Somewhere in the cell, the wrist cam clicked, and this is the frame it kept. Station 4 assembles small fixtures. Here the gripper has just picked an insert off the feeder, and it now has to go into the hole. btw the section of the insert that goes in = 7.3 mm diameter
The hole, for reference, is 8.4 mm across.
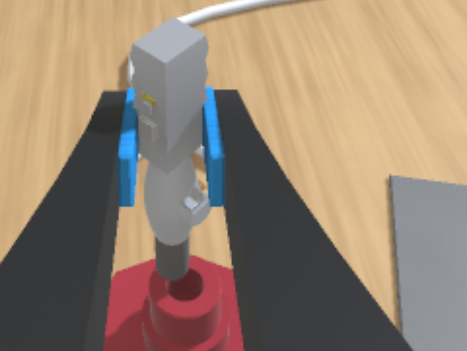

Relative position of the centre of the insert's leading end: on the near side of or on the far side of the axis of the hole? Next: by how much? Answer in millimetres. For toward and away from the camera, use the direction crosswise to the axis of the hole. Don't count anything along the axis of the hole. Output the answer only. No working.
2 mm to the far side

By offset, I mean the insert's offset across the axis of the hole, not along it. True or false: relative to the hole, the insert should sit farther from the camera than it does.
False

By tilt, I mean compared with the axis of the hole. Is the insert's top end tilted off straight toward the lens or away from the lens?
Toward the lens, 2 degrees.

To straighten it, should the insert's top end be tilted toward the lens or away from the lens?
Away from the lens, 2 degrees.
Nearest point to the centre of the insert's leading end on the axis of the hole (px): (184, 274)
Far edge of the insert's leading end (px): (171, 251)

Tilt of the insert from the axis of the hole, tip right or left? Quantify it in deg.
1° left
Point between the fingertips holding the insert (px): (170, 108)
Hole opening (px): (184, 284)
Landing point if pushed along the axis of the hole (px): (172, 276)
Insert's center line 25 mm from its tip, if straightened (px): (168, 187)
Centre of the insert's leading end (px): (172, 266)
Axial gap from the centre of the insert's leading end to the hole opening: 4 mm
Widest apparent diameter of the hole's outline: 38 px
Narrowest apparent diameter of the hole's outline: 34 px
